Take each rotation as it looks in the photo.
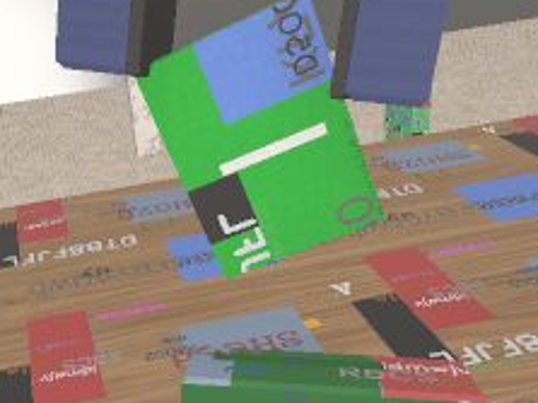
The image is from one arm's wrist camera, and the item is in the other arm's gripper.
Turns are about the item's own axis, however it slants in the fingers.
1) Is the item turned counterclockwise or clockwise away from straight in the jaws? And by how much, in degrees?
13° counterclockwise
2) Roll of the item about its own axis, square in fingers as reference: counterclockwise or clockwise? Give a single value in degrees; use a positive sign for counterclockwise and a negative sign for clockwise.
13
